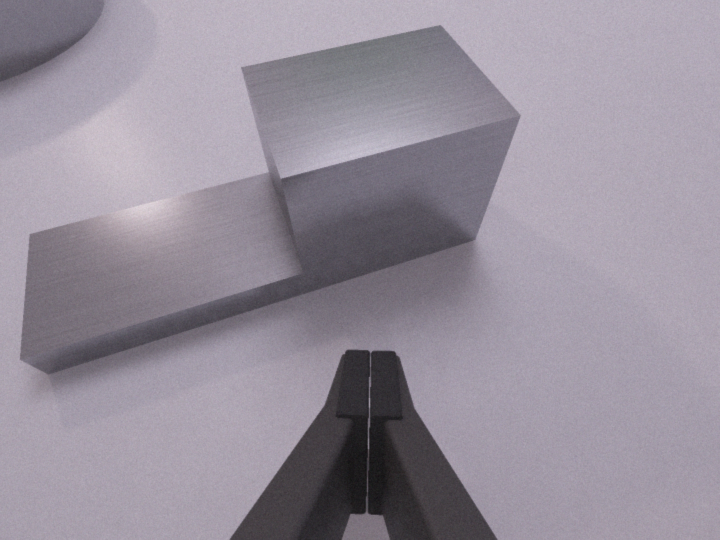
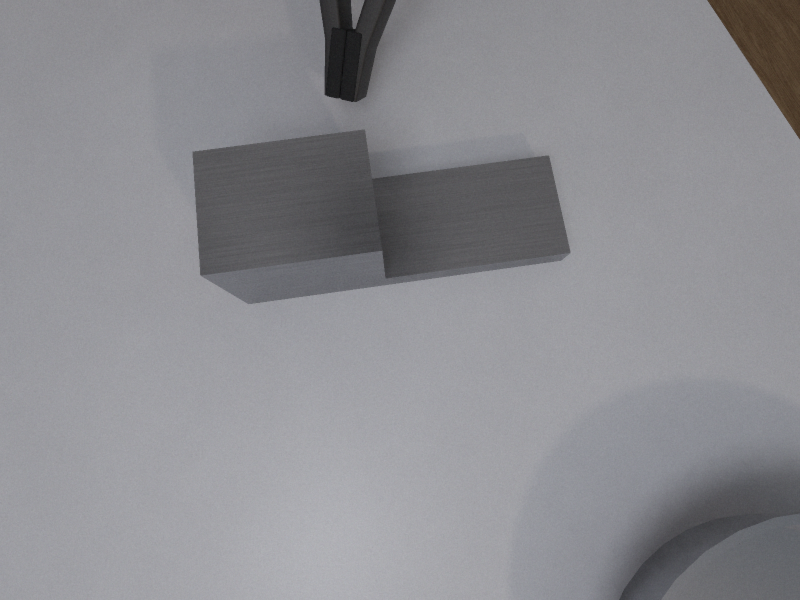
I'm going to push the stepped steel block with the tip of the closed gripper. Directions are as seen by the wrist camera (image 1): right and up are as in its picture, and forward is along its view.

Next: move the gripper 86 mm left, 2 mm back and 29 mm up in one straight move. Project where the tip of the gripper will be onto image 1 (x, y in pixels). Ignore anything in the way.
(48, 284)

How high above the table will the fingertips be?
33 mm

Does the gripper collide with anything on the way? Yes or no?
No

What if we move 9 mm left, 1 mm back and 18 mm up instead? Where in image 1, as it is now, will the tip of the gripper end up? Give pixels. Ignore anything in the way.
(336, 327)

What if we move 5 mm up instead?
(368, 372)

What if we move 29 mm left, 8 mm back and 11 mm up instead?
(255, 359)
